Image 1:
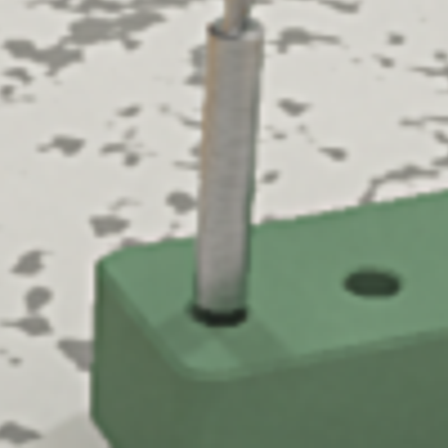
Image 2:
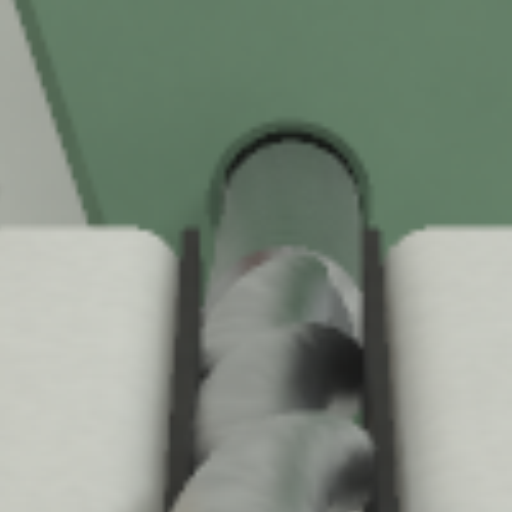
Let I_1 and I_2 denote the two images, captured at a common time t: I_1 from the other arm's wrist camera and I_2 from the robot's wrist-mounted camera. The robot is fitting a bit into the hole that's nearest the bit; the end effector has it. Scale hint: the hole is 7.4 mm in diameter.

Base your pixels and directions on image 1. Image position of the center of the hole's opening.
(218, 310)
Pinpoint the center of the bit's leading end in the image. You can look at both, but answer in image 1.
(219, 301)
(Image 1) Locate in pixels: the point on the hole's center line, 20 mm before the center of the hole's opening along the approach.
(227, 176)
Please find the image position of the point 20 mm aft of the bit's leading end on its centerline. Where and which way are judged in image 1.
(227, 167)
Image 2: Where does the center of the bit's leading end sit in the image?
(291, 207)
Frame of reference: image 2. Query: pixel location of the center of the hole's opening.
(289, 201)
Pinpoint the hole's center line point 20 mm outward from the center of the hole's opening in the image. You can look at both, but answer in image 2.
(289, 256)
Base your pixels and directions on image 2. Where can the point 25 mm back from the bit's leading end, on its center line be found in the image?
(287, 278)
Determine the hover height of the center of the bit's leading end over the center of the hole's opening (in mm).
1.4
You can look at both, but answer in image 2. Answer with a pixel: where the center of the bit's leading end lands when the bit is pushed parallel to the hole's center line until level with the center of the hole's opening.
(291, 203)
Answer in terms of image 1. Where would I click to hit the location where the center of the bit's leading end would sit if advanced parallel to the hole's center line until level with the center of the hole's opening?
(219, 310)
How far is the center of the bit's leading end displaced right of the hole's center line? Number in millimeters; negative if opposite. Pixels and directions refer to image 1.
0.1
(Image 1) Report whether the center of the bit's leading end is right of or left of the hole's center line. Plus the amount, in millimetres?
0.1 mm right
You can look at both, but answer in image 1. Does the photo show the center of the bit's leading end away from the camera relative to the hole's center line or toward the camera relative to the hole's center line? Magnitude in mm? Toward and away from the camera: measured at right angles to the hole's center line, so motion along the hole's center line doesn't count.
0.1 mm toward
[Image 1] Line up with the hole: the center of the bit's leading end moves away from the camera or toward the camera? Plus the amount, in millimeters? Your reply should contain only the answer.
0.1 mm away
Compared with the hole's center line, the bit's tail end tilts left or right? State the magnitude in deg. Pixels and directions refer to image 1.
0 deg
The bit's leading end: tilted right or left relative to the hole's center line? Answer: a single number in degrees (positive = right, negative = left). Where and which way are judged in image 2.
0
